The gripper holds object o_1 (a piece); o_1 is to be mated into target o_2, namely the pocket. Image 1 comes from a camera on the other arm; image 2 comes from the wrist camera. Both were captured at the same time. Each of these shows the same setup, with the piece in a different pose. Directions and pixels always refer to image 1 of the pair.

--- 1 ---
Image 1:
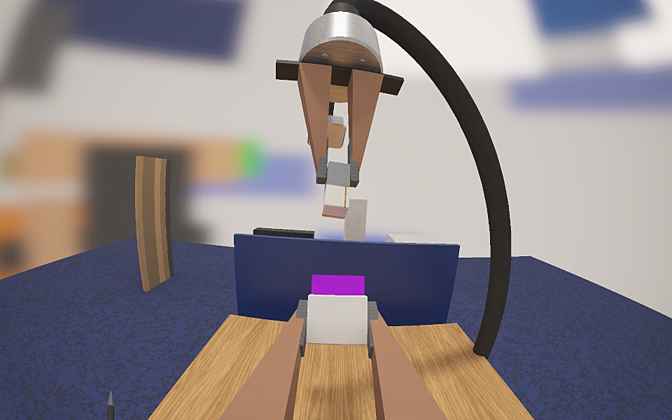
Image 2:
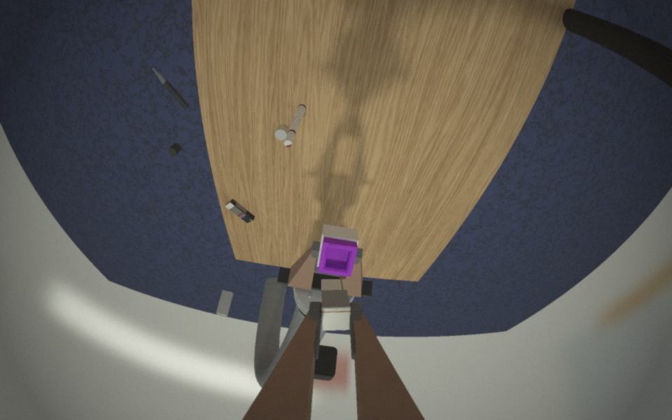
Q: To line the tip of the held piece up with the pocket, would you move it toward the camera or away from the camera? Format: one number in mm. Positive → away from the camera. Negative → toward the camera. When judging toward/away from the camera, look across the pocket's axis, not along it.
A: 0
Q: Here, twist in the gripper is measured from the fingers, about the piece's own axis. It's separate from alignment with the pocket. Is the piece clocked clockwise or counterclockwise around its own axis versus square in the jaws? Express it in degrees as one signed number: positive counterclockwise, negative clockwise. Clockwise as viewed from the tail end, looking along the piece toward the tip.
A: 0
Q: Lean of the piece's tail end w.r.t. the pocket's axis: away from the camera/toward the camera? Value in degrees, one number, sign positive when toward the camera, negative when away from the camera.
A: -8
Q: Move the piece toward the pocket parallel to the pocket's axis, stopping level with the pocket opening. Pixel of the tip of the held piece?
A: [333, 279]

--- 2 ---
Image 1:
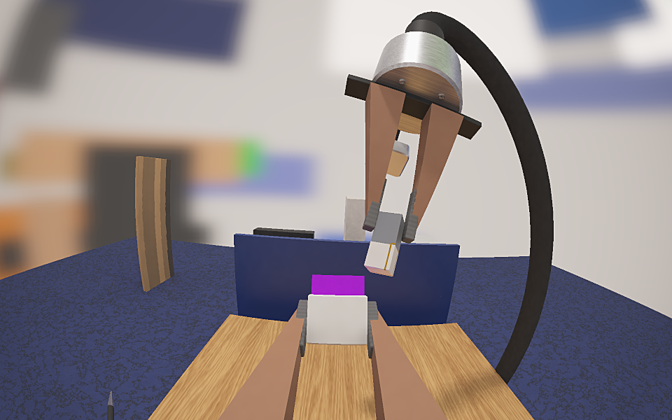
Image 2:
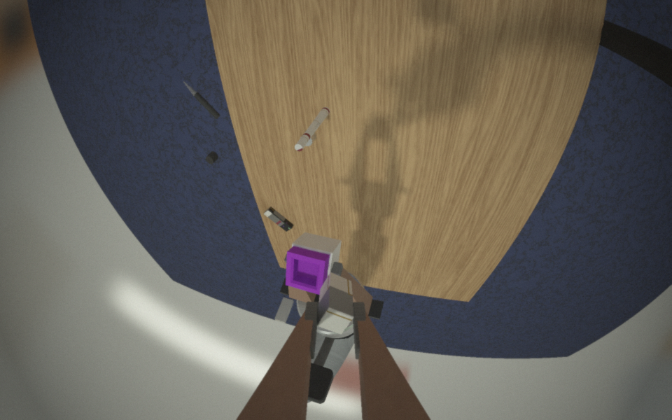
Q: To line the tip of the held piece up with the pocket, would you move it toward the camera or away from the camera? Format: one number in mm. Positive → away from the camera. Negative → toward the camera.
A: -3
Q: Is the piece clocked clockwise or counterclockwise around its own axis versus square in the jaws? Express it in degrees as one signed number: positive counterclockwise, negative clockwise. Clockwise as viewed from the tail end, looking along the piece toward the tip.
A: -26
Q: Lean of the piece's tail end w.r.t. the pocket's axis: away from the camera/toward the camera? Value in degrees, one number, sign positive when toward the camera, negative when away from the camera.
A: 0
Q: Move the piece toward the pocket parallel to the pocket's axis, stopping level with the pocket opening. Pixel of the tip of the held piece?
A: [378, 279]

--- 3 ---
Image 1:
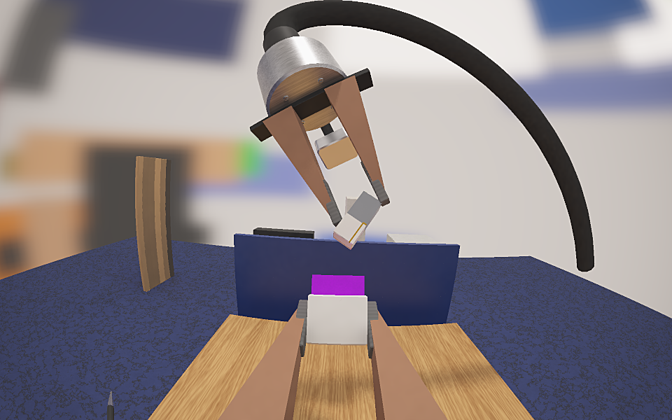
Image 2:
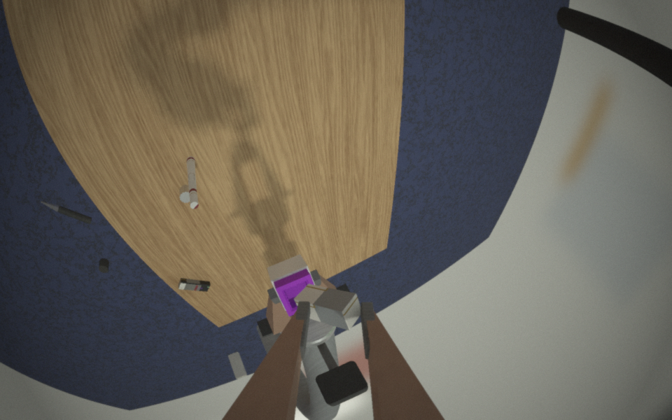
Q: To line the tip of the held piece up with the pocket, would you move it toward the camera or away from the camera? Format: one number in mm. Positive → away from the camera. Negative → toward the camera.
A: -14
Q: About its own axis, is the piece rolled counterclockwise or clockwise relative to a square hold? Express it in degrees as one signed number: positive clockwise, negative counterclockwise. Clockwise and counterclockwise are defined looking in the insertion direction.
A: -29
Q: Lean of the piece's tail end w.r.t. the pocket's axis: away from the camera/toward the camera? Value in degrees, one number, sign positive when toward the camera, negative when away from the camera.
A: 1
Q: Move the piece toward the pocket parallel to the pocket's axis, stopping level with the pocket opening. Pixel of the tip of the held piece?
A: [341, 282]

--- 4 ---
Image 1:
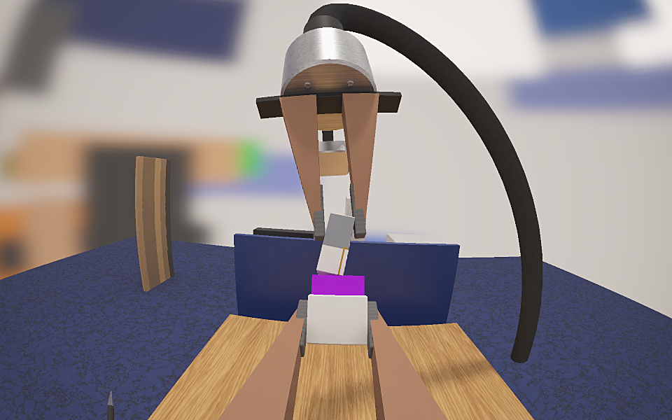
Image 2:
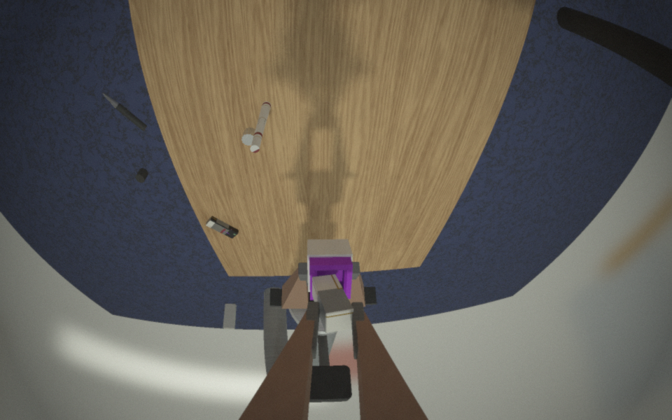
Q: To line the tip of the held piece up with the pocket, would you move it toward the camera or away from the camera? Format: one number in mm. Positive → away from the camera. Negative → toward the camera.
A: 0
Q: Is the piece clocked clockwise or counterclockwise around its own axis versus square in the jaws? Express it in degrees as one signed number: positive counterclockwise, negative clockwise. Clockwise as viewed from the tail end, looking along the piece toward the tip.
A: -1
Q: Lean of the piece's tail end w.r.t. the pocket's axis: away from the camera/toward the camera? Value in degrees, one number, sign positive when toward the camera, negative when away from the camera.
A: 1
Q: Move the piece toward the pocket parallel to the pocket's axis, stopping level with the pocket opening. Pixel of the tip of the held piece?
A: [329, 279]
